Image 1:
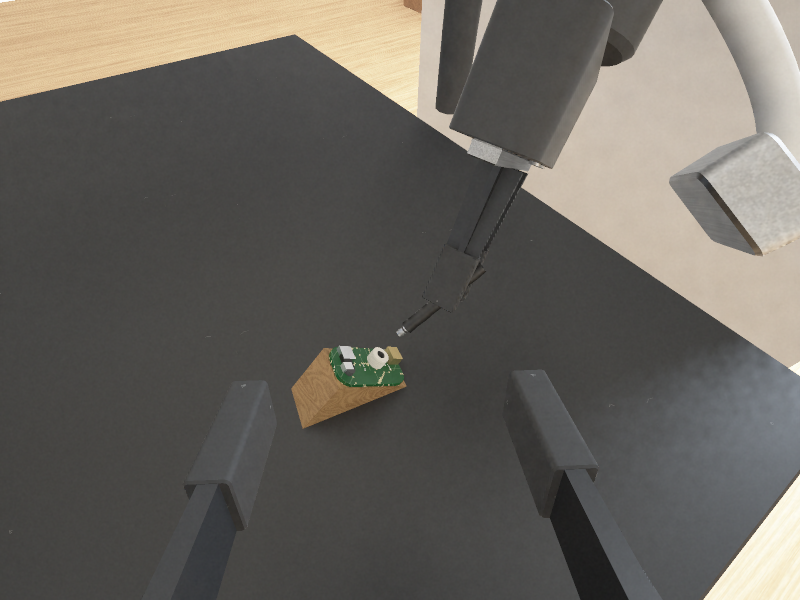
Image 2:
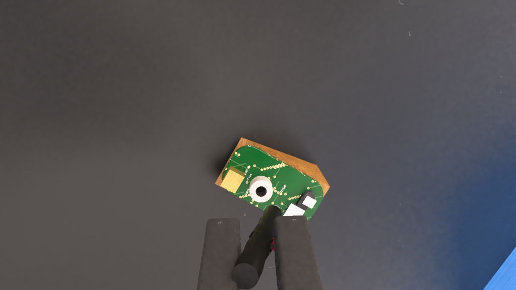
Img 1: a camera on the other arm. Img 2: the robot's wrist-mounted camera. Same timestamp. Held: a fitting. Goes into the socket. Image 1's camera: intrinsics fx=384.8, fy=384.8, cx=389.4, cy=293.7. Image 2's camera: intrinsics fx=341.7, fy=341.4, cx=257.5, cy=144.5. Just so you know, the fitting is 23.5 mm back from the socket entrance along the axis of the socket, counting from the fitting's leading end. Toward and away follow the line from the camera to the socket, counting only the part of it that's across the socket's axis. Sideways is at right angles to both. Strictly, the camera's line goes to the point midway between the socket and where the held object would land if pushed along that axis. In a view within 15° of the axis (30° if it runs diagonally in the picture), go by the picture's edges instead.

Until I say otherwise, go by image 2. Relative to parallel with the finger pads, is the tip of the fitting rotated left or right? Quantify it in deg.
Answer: right, 11 deg
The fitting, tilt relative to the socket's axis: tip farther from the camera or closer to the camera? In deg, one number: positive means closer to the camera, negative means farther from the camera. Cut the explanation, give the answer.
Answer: -9
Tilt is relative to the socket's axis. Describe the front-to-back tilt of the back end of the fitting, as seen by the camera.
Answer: Leaning toward the camera
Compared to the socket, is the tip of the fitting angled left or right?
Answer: Right.
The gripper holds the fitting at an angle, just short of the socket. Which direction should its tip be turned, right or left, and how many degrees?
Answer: Left, 10 degrees
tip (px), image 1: (398, 334)
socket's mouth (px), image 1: (381, 354)
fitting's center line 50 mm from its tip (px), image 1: (464, 280)
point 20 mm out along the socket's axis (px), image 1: (398, 334)
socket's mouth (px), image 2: (261, 191)
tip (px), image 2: (274, 209)
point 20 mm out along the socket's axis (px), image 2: (262, 207)
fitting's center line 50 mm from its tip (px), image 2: (253, 256)
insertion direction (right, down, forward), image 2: [-0.02, -0.22, 0.97]
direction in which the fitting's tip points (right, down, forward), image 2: [0.17, -0.09, 0.98]
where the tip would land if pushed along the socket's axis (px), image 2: (271, 190)
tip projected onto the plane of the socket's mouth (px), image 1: (377, 358)
